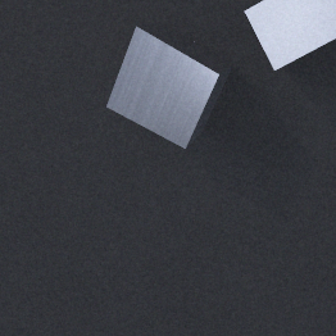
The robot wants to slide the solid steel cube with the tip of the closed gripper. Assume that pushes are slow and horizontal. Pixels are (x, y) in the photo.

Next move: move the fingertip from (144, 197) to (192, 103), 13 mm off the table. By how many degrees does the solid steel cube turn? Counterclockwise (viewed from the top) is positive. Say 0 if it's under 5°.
32
